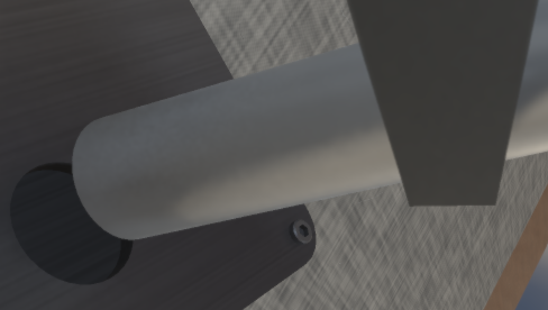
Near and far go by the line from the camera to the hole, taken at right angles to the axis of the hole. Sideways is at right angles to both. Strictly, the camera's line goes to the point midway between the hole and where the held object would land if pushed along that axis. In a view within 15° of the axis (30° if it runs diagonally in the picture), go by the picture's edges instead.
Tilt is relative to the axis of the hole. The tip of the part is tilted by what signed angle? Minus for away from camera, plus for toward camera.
+5°
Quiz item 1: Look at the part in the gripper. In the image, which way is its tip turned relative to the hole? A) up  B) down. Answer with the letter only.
A
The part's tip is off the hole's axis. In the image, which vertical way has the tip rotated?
Up
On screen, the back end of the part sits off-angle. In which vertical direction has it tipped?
Down
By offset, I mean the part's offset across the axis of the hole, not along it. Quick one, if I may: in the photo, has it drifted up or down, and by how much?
Up, 1.9 mm
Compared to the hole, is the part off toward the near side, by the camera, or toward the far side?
Toward the far side, 4.6 mm.
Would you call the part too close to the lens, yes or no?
No
